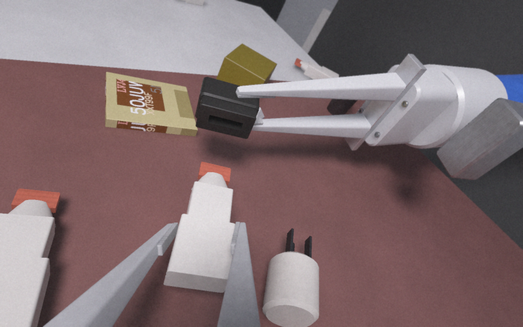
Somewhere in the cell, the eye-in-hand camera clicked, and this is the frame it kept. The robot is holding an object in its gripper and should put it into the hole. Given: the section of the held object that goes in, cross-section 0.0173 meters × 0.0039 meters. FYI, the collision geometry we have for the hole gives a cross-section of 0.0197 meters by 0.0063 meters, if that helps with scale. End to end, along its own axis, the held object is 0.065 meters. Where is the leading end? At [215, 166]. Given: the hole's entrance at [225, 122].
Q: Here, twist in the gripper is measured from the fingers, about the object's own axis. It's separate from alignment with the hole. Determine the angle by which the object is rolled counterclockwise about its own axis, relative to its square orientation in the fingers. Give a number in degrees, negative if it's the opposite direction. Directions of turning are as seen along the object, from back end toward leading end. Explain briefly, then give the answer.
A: Across its leading end, its midline runs from [201, 163] to [229, 170]
Square in the fingers, that would run from [201, 166] to [229, 167]
So it's rolled about 20° clockwise
Answer: -20
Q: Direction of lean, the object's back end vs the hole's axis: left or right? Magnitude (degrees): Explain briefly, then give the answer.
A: Leading end at [215, 166]
50 mm back along its center line: [202, 249]
If it were straight, that would be at [203, 250]
The difference has a component of 1.5 px left
At about 2.16 px/mm, that's 1.5 / 2.16 = 0.7 mm
Its back end leans asin(0.7 / 50) = 1° that way, so its leading end points right
Answer: left, 1°
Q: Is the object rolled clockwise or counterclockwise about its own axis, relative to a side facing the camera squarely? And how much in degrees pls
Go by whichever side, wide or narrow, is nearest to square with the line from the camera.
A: clockwise, 7°
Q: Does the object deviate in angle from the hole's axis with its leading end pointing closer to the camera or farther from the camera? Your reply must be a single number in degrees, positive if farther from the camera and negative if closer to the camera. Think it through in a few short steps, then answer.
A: Leading end at [215, 166]
50 mm back along its center line: [202, 249]
If it were straight, that would be at [203, 250]
The difference has a component of 1.2 px closer to the camera
At about 0.85 px/mm, that's 1.2 / 0.85 = 1.4 mm
Its back end leans asin(1.4 / 50) = 2° that way, so its leading end points farther from the camera
Answer: +2
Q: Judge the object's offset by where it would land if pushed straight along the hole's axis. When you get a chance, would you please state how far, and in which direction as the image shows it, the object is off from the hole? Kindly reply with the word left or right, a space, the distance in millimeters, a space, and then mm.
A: left 2.2 mm
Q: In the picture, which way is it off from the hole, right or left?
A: left
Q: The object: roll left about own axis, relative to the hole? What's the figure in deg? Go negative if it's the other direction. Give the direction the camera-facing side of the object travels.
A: -1
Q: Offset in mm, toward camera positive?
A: -14.9 mm
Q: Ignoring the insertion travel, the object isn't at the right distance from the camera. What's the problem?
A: It's too far from the camera.
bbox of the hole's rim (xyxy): [207, 114, 243, 130]
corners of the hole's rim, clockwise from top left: [209, 114], [243, 123], [240, 130], [207, 122]
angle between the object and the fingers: 38°
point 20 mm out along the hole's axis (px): [222, 148]
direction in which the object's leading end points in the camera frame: [0.02, -0.76, 0.65]
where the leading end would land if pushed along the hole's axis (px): [219, 139]
